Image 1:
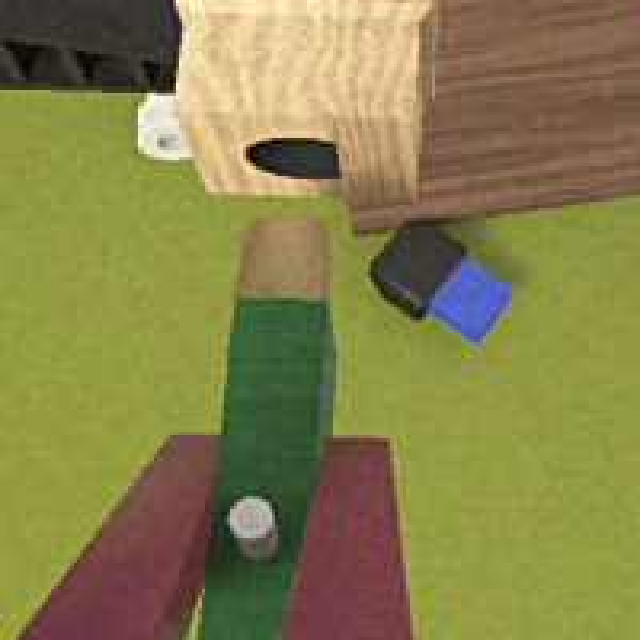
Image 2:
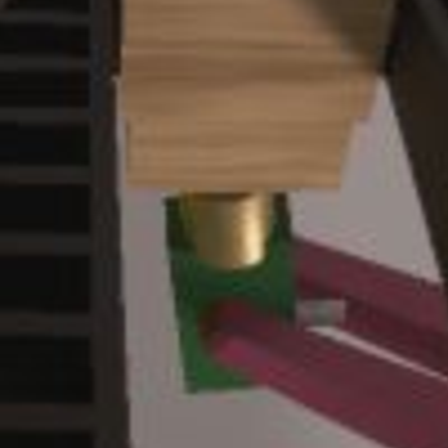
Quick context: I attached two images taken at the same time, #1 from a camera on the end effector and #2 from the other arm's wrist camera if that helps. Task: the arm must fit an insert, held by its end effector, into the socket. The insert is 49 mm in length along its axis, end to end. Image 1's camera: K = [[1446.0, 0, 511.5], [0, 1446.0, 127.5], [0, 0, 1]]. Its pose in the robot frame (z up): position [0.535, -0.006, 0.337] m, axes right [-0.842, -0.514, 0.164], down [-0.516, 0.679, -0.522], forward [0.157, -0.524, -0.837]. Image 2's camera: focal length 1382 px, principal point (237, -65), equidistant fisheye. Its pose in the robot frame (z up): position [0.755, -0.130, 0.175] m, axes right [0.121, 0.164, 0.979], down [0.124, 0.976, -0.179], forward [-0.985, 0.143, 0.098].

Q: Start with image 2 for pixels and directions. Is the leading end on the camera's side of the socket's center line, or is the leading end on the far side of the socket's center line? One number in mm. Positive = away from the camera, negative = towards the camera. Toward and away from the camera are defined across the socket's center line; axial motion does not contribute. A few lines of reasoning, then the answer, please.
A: Image 2: leading end at (224, 167), socket at (227, 115)
Image 1: leading end at (296, 238), socket at (304, 159)
Let g be the gap along the axis, d the offset away from image 2's camera, and s the offset to the right in image 2
s ≈ 0.4 mm
In image 2 it looks 7.0 mm out along the axis: 0.71 g - 0.71 d = 7.0
In image 1 it looks 0.0 mm across the axis (right is positive): 0.96 d - 0.27 s = 0.0
Solving: g = 10.0 mm, d = 0.1 mm
Answer: 0.1

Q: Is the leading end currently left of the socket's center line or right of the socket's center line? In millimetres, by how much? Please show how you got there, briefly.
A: Leading end at (224, 167), socket at (227, 115)
Gap along the axis ≈ 10.0 mm
Pushed straight in, it lands at (230, 115)
Its miss has a component of 2.8 px right
Scale that way ≈ 7.64 px/mm
Offset = 2.8 / 7.64 = 0.4 mm
Answer: right, 0.4 mm

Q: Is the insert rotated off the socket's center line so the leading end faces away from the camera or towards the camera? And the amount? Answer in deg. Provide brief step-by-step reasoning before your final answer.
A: Leading end at (224, 167)
30 mm back along its center line: (233, 296)
If it were straight, that would be at (208, 299)
The difference has a component of 5.2 px away from the camera
At about 5.19 px/mm, that's 5.2 / 5.19 = 1.0 mm
Its back end leans asin(1.0 / 30) = 2° that way, so its leading end points towards the camera
Answer: towards, 2 degrees

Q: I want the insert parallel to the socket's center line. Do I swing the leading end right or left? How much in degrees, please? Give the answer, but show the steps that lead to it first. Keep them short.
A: Leading end at (224, 167)
30 mm back along its center line: (233, 296)
If it were straight, that would be at (208, 299)
The difference has a component of 24.8 px right
At about 6.6 px/mm, that's 24.8 / 6.6 = 3.8 mm
Its back end leans asin(3.8 / 30) = 7° that way, so its leading end points left
Answer: right, 7 degrees
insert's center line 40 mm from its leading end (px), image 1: (265, 592)
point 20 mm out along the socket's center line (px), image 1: (289, 323)
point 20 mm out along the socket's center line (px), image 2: (215, 214)
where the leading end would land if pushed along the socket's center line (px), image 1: (303, 158)
